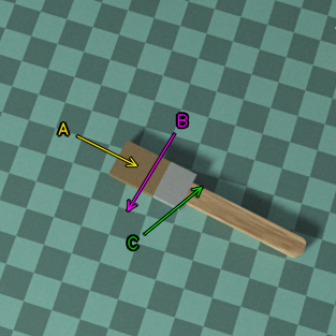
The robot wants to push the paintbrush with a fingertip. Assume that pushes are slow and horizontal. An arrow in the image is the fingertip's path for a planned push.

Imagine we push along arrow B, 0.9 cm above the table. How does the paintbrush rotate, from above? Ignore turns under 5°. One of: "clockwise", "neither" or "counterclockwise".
counterclockwise
